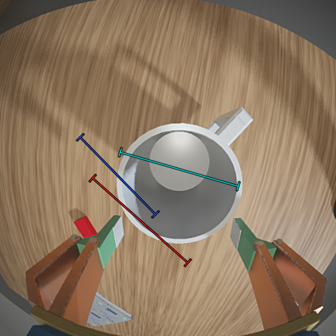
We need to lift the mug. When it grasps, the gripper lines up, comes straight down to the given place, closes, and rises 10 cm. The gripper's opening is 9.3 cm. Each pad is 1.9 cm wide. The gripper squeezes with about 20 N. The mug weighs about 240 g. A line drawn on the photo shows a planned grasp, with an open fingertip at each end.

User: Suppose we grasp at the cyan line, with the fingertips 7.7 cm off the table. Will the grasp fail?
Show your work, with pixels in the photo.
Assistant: Open fingertips: [120, 152] and [238, 186]
Way in: clear.
The fingers overlap it by 2.6 cm from their tips.
Width at the pads: 7.6 cm
Once gripped, the pads press on it head-on.
Weight: about 240 g
Center of mass: [184, 164], 0.4 cm horizontally from the middle of where it's gripped
The pads can hold that.
Answer: No
